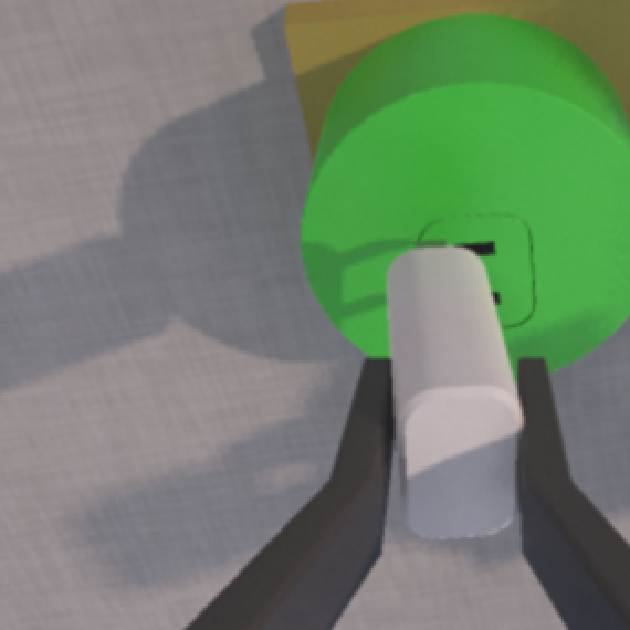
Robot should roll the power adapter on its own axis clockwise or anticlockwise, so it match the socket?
anticlockwise

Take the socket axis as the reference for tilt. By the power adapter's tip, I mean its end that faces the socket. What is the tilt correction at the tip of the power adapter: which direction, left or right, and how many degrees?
Right, 5°

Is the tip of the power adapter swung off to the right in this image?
No.

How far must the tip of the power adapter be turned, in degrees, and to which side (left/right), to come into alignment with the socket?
5 degrees, right

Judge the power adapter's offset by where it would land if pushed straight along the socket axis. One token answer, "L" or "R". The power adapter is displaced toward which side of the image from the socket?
L

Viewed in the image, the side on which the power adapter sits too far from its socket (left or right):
Left

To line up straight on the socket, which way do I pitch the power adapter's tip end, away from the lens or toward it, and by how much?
Toward the lens, 6°

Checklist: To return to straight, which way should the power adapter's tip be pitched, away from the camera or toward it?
The tip should be pitched 6° toward the camera.

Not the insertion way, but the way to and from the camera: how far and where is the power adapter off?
5 mm too close to the camera

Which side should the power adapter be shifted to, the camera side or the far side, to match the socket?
The far side, 5 mm.

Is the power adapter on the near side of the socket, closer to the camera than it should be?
Yes
